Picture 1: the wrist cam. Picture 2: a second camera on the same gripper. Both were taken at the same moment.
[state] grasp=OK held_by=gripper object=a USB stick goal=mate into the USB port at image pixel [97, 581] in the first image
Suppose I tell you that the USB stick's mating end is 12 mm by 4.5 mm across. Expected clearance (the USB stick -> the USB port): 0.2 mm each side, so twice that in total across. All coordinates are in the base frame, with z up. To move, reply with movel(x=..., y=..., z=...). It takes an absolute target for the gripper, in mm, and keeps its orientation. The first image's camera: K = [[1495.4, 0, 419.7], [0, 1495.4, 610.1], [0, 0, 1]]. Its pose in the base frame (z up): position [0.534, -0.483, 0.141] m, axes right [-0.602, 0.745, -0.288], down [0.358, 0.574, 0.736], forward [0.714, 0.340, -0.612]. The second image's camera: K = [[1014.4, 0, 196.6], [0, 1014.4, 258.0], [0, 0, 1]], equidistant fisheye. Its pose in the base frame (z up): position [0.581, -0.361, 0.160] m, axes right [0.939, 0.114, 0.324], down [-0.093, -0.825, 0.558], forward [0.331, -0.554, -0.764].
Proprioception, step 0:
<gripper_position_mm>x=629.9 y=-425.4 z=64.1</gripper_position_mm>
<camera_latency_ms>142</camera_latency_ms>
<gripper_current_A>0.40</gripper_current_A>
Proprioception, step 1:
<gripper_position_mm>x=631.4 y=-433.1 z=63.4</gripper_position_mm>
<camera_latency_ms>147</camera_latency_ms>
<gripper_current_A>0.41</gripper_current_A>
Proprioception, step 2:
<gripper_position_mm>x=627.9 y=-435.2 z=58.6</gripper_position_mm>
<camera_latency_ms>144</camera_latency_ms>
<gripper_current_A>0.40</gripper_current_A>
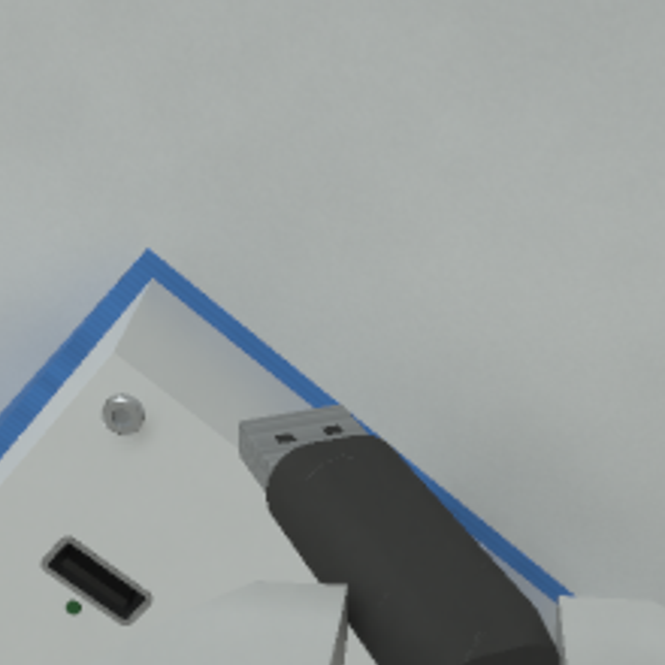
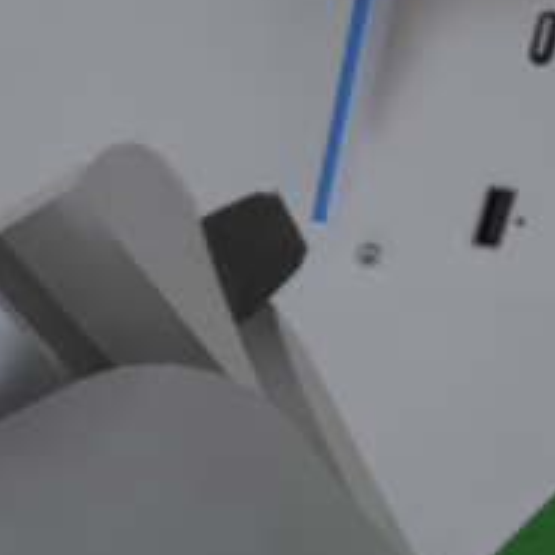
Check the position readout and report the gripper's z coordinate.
58.6 mm
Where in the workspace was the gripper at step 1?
x=631.4 y=-433.1 z=63.4
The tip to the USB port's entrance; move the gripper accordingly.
movel(x=671.1, y=-436.4, z=60.1)
